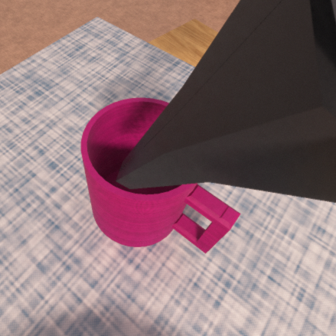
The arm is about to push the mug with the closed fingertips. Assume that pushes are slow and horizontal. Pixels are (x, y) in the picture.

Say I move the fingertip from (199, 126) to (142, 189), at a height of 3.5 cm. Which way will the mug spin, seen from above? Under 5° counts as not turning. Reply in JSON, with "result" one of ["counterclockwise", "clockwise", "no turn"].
{"result": "no turn"}
